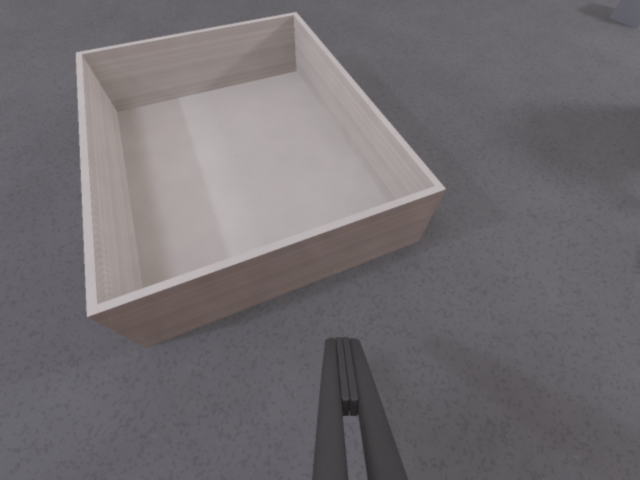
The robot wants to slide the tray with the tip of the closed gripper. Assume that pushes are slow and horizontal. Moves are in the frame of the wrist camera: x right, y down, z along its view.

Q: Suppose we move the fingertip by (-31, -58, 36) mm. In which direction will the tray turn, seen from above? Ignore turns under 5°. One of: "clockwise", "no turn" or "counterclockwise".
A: no turn
